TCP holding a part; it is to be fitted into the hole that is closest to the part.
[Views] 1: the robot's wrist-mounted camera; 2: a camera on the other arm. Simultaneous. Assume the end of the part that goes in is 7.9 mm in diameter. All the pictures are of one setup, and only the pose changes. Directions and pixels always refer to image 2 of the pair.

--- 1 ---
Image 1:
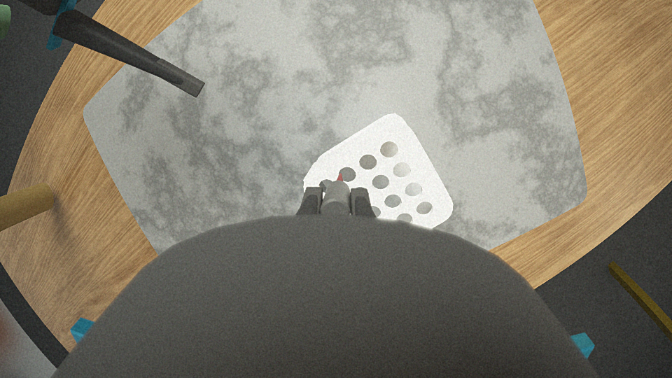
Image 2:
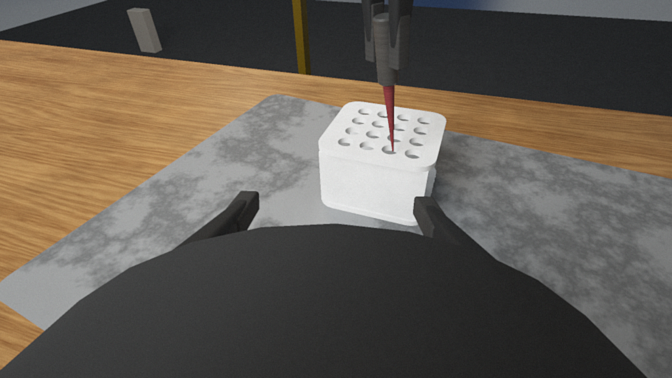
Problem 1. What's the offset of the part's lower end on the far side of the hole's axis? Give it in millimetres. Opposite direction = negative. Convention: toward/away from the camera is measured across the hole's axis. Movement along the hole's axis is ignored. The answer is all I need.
-4.2
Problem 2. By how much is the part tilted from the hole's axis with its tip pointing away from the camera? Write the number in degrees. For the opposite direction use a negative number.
3
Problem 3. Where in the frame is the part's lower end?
(392, 150)
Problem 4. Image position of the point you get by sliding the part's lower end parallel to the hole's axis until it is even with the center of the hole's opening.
(392, 153)
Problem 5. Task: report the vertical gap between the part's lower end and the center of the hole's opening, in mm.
2.1

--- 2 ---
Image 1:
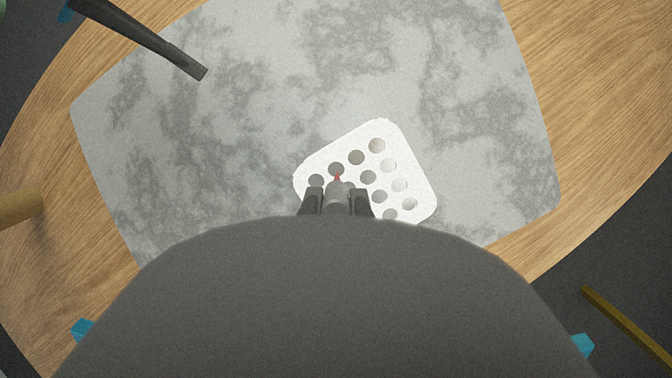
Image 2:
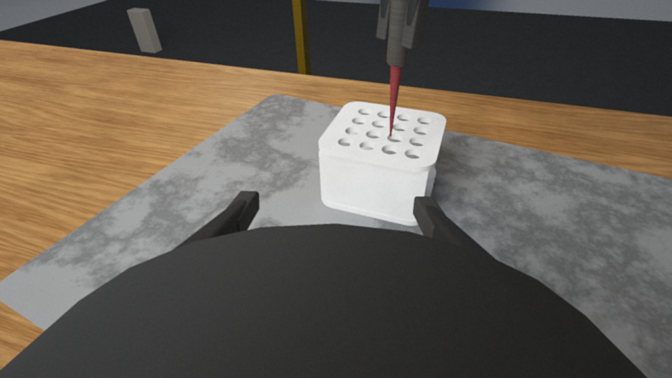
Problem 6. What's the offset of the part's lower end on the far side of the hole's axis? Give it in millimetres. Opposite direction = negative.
0.7
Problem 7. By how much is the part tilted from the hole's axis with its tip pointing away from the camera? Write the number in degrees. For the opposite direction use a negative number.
0
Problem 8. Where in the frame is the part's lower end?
(390, 136)
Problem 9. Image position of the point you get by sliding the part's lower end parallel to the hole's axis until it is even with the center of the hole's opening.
(389, 149)
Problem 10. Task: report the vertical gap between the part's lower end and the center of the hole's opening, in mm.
11.5

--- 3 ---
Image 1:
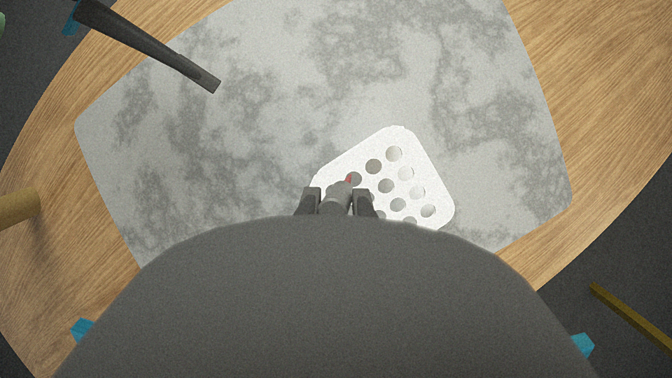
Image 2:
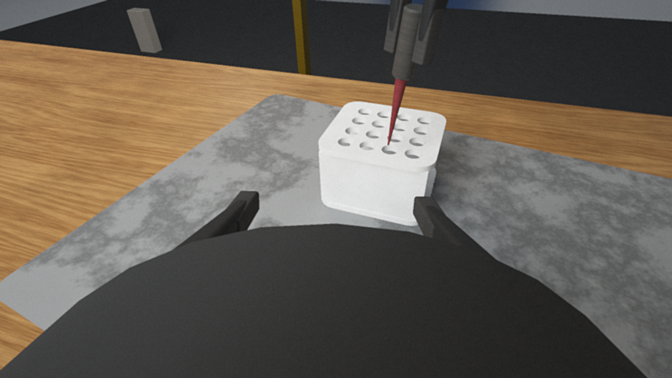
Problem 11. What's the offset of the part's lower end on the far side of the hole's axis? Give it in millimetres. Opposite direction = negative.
-5.4
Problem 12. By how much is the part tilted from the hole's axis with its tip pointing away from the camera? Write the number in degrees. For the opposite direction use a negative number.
4
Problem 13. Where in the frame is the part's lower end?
(388, 144)
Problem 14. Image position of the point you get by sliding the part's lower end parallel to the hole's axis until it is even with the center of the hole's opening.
(387, 153)
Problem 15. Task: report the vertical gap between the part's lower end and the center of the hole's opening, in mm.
7.7

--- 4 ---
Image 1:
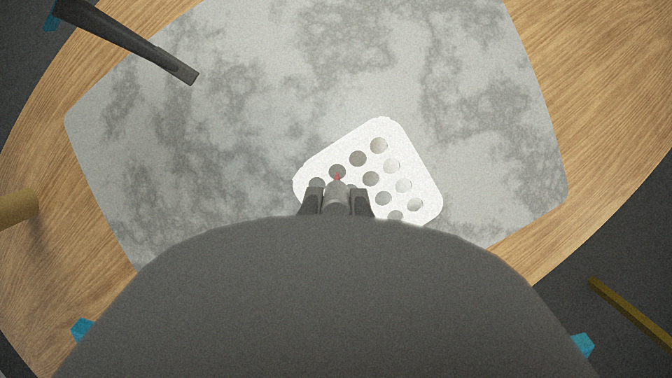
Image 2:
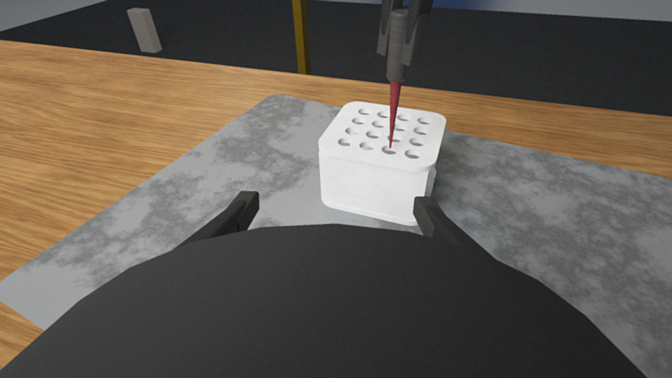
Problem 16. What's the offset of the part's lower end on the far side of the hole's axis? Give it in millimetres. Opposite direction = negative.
0.0
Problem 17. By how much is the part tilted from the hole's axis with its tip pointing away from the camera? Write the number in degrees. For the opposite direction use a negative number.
0
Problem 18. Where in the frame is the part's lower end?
(390, 147)
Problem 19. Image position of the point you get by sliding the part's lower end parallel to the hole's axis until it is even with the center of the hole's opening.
(389, 149)
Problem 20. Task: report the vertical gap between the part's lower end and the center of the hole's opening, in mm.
1.6

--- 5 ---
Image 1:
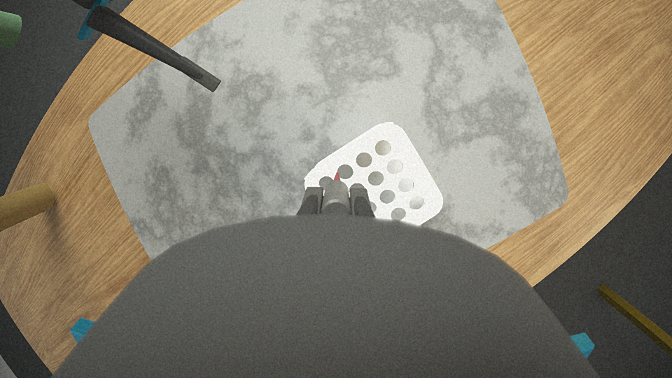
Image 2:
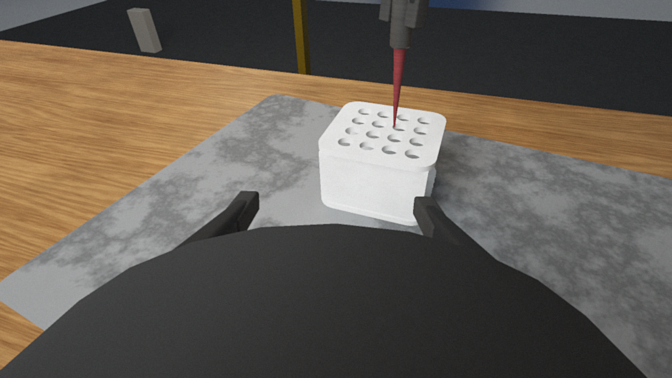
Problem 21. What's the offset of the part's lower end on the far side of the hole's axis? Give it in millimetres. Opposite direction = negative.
-5.8
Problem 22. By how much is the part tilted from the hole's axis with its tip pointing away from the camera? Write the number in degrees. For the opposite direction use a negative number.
-3
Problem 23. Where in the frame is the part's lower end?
(394, 126)
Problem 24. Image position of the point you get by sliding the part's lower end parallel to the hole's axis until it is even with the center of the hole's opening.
(391, 154)
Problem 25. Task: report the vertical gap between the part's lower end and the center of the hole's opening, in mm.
23.2

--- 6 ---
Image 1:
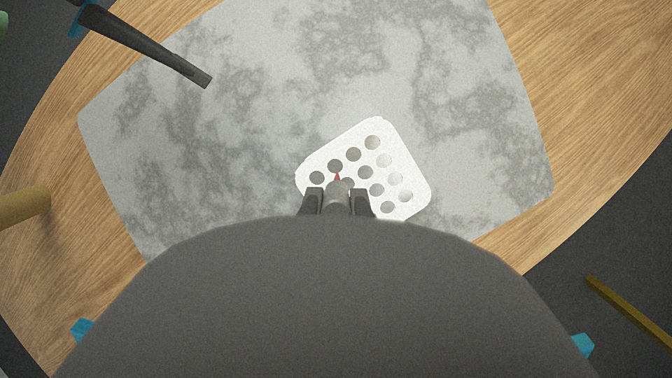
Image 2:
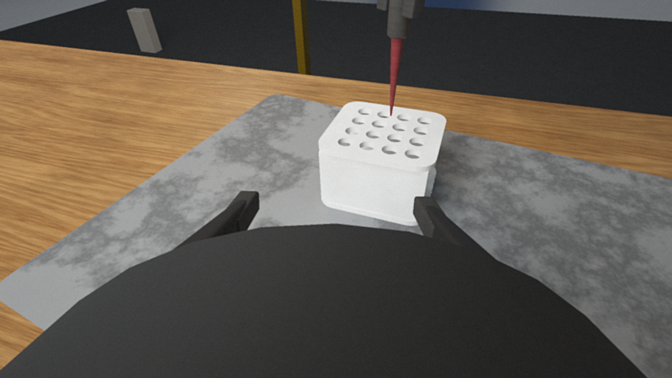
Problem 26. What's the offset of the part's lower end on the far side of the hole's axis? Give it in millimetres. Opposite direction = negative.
1.2
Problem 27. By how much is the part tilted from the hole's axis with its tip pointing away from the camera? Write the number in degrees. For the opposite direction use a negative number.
0
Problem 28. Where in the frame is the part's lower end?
(390, 115)
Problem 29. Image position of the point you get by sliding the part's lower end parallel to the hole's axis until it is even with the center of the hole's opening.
(387, 148)
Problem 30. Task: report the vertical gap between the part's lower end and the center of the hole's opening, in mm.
27.9
